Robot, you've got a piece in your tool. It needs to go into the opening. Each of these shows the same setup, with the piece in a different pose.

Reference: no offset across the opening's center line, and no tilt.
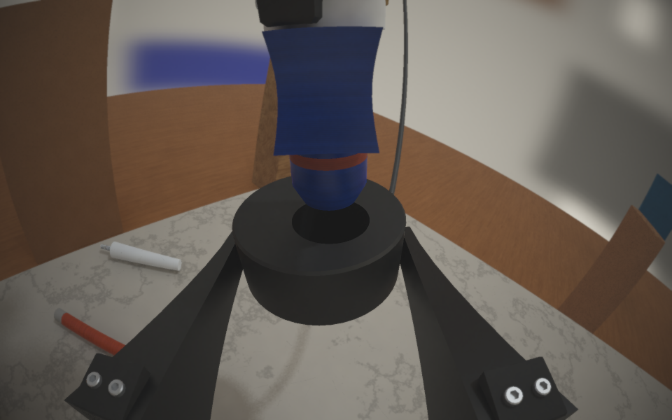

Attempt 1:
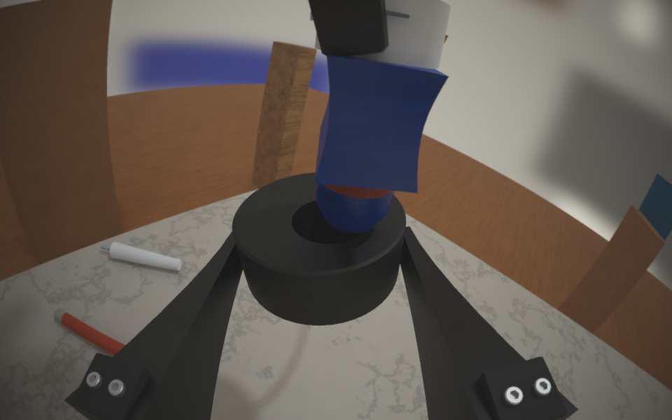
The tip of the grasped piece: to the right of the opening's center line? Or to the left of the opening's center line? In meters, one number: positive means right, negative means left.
0.0074
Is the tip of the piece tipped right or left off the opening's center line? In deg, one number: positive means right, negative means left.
-8
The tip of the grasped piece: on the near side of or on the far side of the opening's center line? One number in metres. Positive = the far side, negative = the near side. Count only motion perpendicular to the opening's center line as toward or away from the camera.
-0.0028
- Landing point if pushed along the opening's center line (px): (350,222)

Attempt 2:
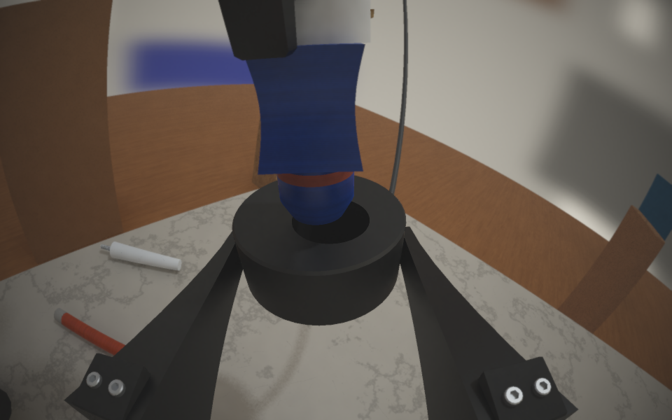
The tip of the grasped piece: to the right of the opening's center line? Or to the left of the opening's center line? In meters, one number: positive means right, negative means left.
-0.0046
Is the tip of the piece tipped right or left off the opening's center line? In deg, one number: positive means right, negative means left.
0
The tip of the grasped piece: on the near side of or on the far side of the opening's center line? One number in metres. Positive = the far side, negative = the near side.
-0.0021
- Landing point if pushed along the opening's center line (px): (318,222)

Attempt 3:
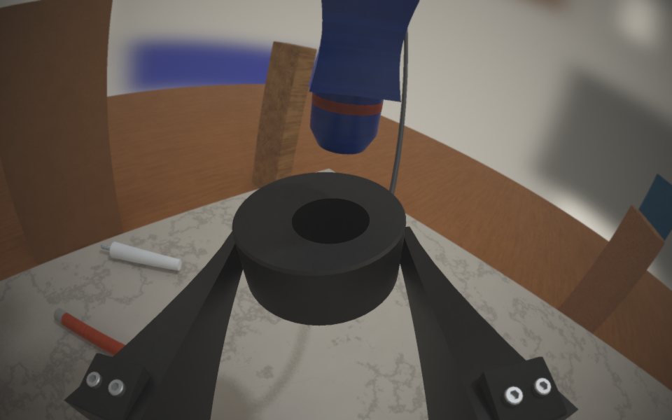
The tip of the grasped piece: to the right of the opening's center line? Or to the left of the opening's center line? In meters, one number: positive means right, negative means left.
0.0049
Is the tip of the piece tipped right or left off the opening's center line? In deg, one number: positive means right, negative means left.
-7
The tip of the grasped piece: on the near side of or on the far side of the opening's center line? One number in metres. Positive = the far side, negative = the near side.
0.0182
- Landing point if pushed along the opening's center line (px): (342,194)

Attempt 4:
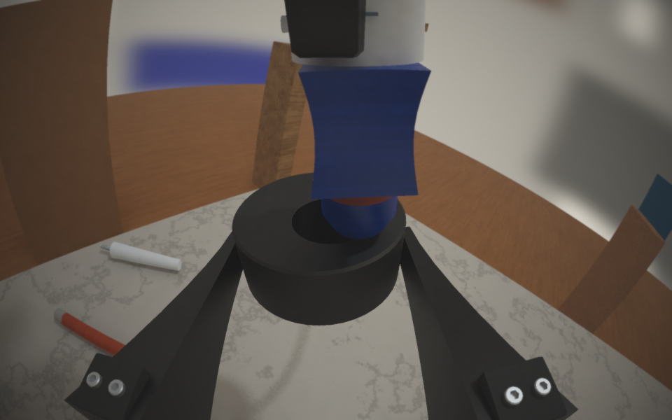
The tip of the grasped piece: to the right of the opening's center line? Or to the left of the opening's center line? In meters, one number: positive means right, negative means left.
0.0106
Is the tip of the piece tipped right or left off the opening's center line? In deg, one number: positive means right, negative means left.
1
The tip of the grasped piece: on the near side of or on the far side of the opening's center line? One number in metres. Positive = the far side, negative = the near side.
-0.0049
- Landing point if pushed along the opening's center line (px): (358,226)

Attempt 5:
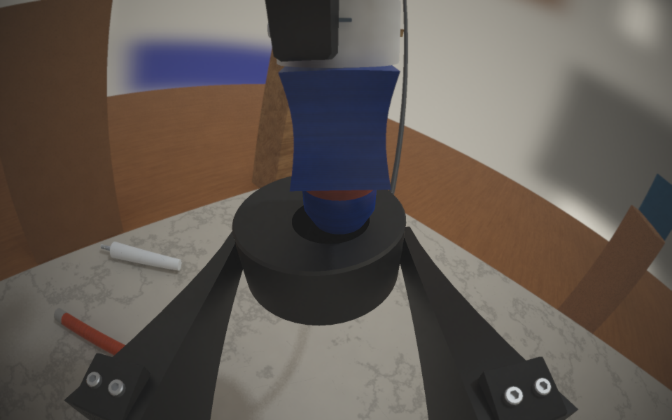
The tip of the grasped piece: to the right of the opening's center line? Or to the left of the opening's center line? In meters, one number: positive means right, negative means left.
0.0034
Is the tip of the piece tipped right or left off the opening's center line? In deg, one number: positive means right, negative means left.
0
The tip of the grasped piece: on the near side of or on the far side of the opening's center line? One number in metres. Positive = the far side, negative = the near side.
-0.0006
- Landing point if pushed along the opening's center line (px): (339,219)

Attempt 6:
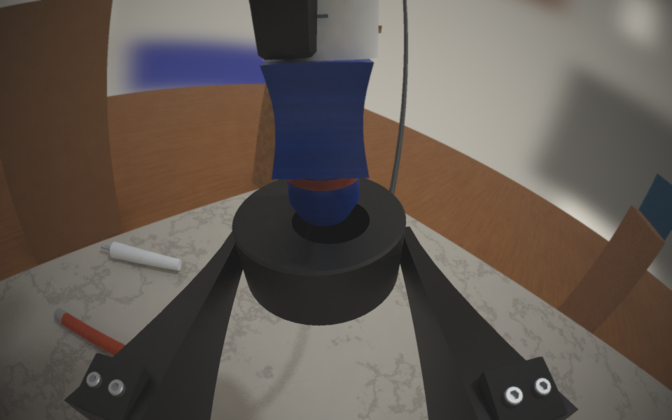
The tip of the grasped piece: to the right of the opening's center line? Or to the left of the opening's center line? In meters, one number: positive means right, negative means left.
-0.0023
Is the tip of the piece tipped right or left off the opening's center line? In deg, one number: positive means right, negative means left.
-1
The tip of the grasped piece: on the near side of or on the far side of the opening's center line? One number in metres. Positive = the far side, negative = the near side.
0.0030
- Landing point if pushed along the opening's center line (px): (324,214)

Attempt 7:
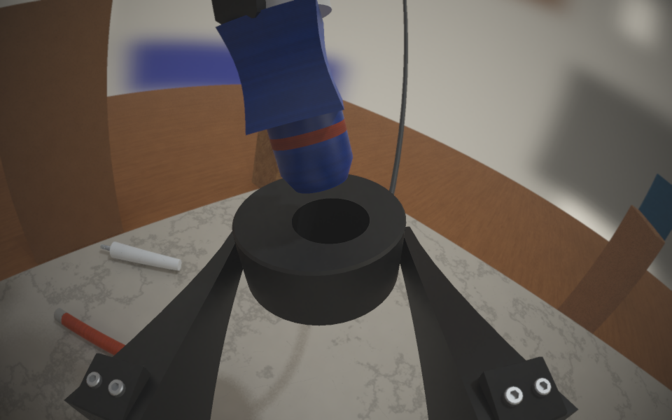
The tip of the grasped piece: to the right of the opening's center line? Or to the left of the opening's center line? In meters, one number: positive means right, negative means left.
-0.0030
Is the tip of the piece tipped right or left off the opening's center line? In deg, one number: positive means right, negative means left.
12
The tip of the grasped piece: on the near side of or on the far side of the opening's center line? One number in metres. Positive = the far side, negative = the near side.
0.0013
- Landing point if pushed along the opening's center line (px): (322,217)
